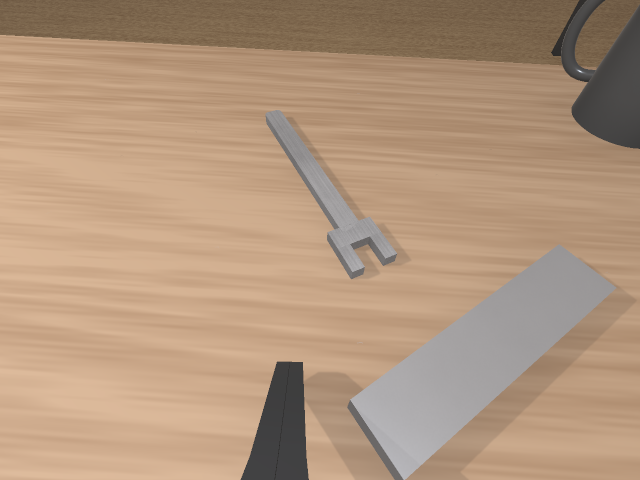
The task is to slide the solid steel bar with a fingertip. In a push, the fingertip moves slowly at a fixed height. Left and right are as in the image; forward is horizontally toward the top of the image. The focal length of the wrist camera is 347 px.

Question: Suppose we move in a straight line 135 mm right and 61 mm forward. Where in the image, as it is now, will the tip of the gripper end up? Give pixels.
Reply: (528, 264)

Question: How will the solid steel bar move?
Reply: It slides along with almost no turn.

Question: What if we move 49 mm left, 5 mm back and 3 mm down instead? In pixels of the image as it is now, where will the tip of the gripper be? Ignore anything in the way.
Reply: (185, 383)

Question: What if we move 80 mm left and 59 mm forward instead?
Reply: (154, 262)
